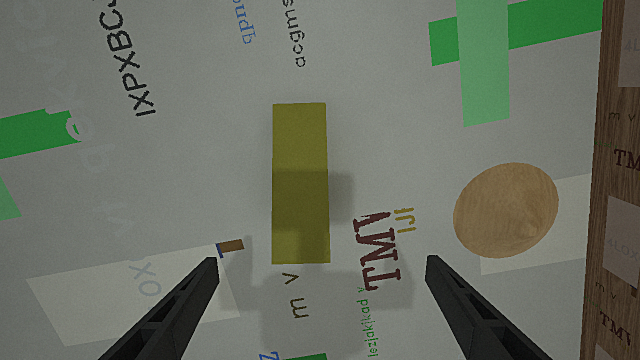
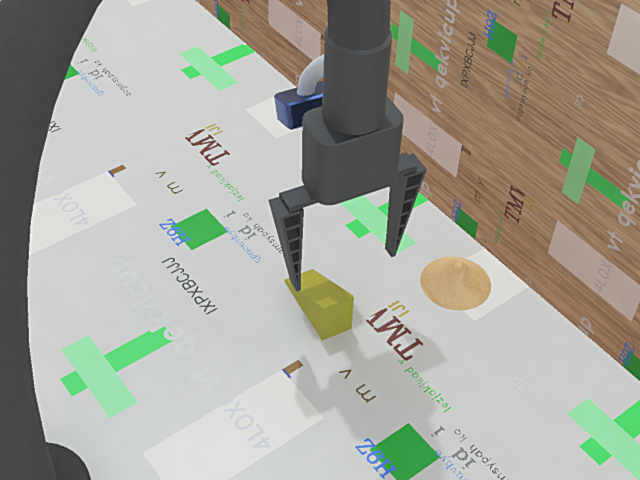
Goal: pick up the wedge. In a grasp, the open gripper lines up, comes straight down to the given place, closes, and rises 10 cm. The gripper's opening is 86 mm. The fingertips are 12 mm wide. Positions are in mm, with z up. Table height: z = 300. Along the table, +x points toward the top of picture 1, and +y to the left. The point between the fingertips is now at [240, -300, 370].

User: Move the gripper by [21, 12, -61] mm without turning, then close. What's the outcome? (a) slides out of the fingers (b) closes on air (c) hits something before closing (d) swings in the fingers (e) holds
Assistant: e

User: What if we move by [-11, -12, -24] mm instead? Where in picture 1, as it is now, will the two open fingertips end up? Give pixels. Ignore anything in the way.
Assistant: [259, 260] and [431, 259]
